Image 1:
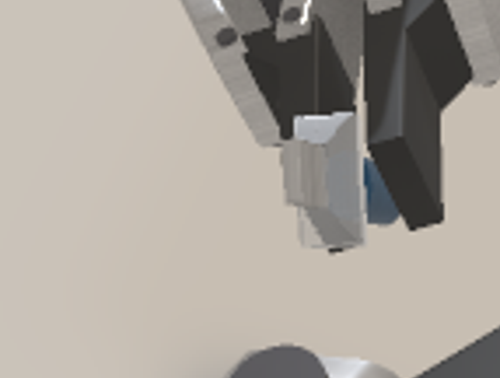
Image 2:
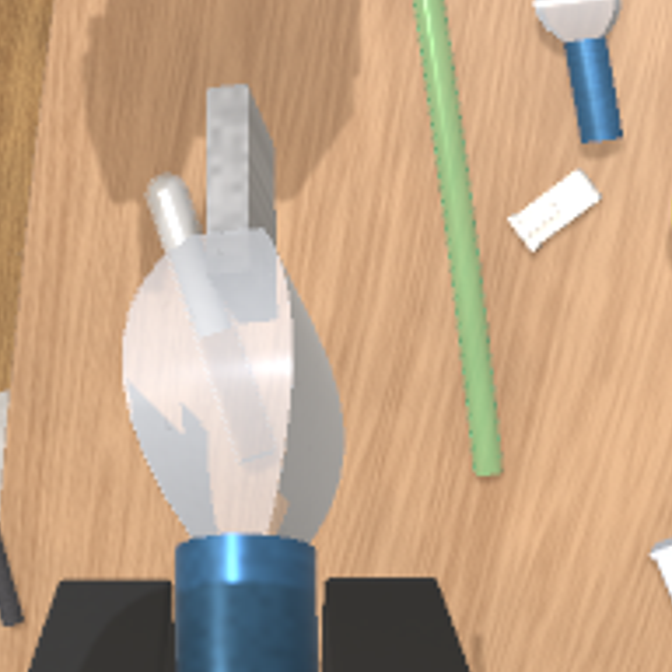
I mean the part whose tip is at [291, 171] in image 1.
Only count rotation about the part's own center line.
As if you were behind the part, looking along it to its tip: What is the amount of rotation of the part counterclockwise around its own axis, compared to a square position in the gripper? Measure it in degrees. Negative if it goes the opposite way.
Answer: 12
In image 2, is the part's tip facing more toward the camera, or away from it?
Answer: Away
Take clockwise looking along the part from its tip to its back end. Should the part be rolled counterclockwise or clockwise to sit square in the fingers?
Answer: Counterclockwise
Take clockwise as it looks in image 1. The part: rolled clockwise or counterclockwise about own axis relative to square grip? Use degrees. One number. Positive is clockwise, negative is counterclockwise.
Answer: 12
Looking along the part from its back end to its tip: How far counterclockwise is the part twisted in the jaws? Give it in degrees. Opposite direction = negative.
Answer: 12
